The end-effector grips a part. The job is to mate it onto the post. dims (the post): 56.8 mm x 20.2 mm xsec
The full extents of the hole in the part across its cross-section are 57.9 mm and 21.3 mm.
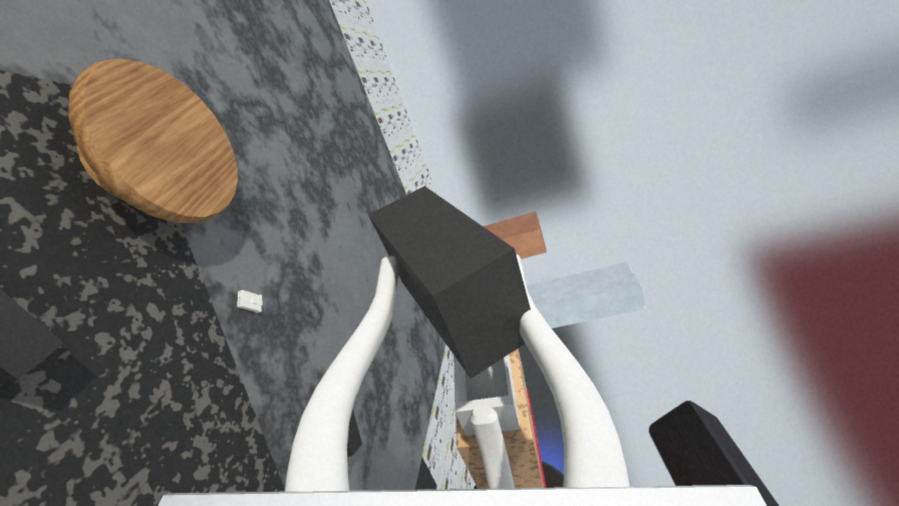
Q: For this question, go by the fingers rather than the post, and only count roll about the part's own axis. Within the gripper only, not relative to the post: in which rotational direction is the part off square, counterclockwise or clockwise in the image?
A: Counterclockwise
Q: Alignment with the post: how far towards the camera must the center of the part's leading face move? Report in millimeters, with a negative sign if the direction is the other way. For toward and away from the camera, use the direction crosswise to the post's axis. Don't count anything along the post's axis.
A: -0.6
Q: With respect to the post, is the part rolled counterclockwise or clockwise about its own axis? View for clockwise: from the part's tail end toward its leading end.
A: counterclockwise
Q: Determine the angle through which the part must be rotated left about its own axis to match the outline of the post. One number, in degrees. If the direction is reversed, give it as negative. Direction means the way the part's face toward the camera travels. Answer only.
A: +27
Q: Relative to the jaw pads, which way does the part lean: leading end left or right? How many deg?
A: right, 17 degrees
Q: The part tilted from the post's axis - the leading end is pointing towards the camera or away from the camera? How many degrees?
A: towards, 6 degrees
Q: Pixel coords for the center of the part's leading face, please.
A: (459, 305)
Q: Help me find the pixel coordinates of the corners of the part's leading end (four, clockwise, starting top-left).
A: (401, 282), (451, 254), (538, 336), (471, 379)
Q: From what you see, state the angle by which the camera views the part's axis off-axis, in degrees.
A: 49 degrees
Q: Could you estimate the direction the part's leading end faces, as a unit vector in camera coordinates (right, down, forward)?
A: [0.31, 0.77, 0.55]
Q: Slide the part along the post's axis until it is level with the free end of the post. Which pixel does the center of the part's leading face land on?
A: (471, 343)
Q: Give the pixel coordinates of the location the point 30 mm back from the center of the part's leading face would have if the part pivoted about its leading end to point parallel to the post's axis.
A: (438, 240)
